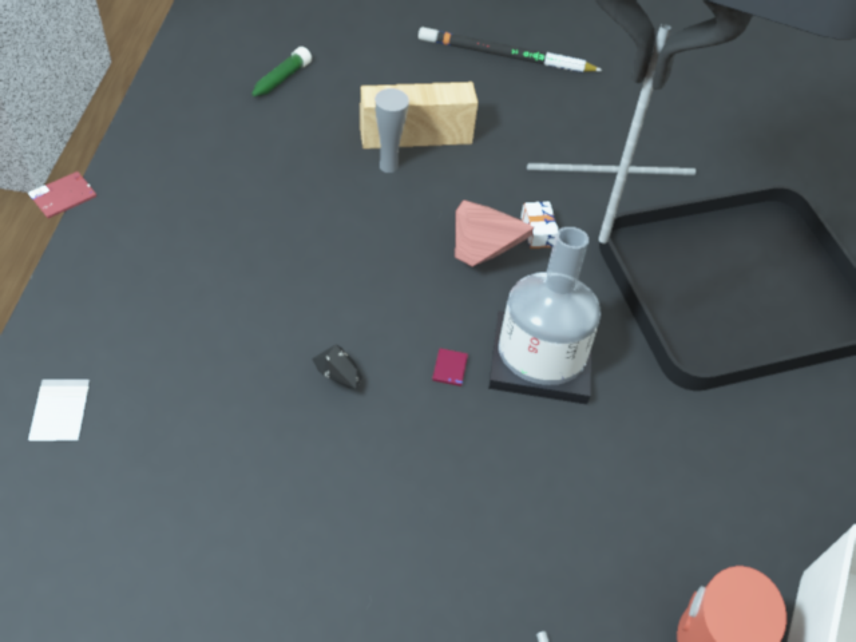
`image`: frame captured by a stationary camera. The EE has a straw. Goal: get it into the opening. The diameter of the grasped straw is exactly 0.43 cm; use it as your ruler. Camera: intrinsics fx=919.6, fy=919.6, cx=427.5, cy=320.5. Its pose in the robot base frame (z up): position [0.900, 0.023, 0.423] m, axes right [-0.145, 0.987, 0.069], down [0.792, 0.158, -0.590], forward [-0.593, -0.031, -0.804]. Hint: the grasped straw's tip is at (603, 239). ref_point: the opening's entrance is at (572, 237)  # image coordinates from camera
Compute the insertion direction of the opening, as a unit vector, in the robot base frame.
[0.15, 0.00, -0.99]
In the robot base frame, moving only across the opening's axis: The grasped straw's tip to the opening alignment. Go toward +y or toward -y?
-y
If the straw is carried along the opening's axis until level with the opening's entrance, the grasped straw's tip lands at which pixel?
(601, 247)
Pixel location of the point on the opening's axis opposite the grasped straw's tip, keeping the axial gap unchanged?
(574, 230)
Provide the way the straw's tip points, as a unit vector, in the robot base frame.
[0.15, 0.00, -0.99]
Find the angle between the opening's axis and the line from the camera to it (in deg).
52°
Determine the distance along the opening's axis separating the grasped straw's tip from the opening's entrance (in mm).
5 mm
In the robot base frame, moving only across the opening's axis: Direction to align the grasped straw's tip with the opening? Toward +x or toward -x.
-x
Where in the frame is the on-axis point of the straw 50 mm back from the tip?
(628, 154)
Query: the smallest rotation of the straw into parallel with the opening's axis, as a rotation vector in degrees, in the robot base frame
[0, 0, 0]
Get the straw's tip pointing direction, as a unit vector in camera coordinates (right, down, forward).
[-0.09, 0.70, 0.70]
